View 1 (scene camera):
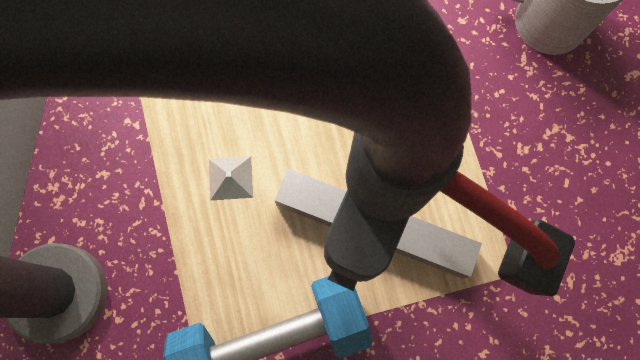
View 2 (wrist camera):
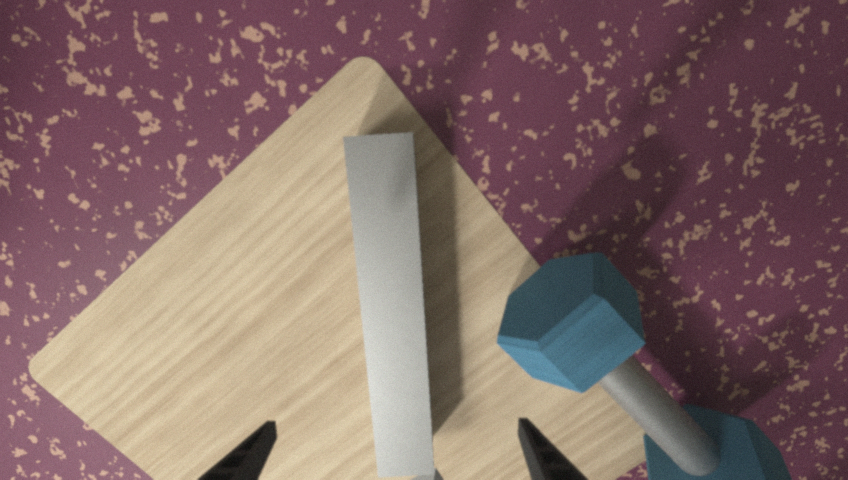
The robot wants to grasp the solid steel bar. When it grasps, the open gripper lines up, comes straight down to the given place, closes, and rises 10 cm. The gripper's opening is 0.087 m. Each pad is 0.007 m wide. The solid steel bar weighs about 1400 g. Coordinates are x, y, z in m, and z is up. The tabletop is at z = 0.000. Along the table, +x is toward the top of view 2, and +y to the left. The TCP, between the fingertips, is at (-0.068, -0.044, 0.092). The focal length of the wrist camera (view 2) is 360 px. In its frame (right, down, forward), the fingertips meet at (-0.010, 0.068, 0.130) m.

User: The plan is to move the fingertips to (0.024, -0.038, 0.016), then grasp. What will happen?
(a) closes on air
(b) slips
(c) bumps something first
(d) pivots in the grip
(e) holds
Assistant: d

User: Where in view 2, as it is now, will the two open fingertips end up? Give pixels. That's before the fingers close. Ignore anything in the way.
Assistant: (306, 166) and (476, 164)

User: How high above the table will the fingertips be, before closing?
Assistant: 0.016 m

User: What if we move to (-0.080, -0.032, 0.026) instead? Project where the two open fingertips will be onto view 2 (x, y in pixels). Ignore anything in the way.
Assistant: (302, 361) and (462, 359)
